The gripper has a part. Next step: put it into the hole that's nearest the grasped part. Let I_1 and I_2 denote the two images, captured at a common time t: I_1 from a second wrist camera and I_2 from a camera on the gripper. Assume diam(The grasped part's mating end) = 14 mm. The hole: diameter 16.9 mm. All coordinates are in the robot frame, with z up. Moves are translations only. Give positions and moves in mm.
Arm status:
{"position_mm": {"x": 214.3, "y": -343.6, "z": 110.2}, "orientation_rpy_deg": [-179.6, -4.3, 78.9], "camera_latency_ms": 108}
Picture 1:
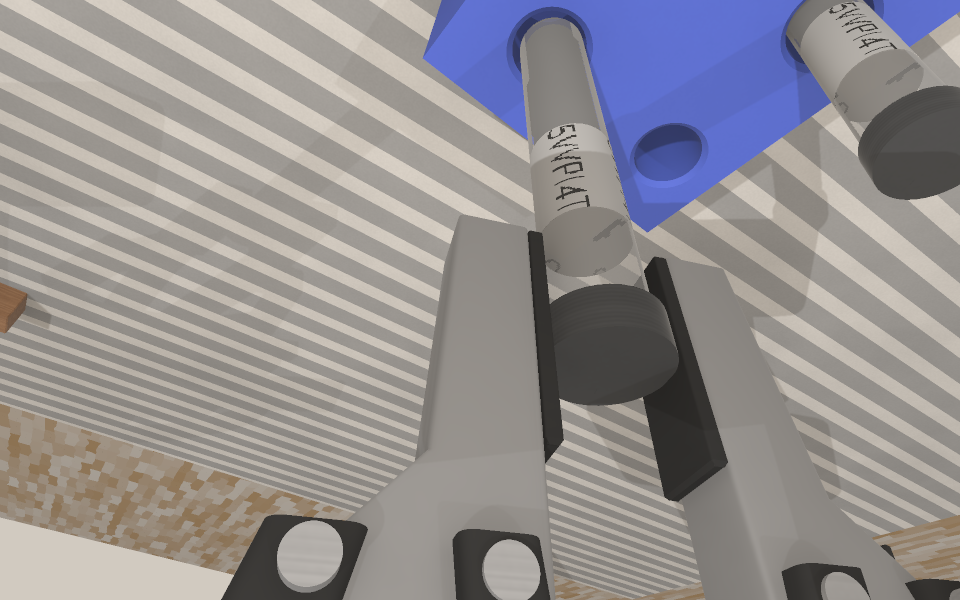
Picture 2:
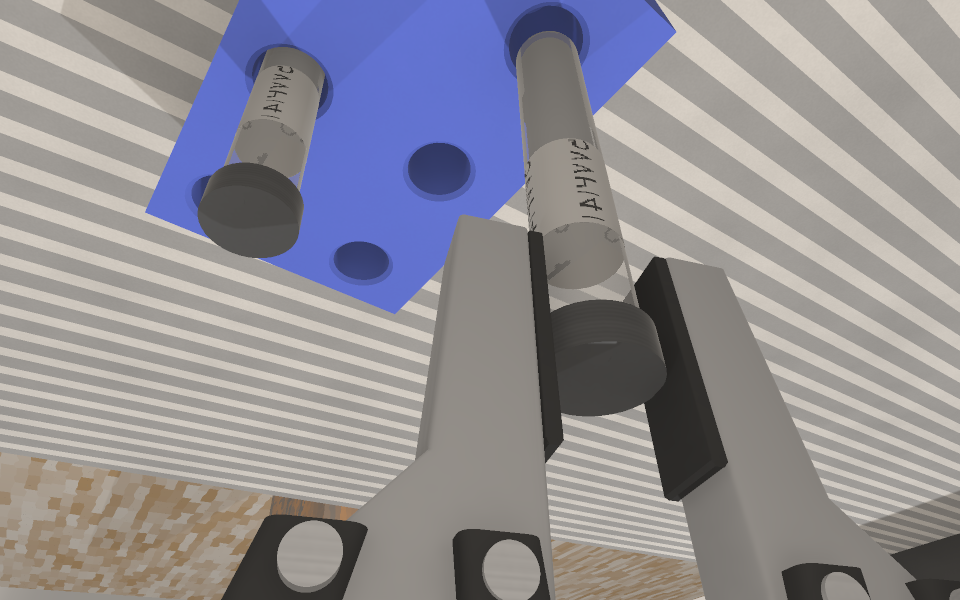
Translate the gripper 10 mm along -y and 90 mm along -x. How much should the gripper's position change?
{"x": -90.0, "y": -10.0, "z": 0.0}
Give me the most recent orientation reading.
[-179.6, -4.3, 78.9]
